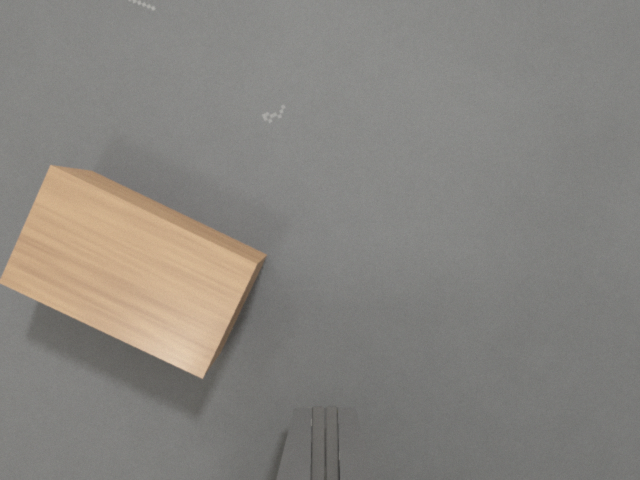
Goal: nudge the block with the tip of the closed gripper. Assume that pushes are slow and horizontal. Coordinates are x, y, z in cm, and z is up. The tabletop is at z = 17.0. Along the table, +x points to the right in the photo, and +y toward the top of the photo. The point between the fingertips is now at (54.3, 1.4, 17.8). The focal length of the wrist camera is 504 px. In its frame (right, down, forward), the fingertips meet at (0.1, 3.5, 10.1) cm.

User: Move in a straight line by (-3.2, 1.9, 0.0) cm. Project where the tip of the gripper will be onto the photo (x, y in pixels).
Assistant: (161, 320)

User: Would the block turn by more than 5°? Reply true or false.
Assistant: true

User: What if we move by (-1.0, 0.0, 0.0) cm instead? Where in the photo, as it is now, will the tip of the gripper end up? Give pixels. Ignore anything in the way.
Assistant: (273, 417)

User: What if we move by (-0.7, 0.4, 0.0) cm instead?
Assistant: (290, 397)
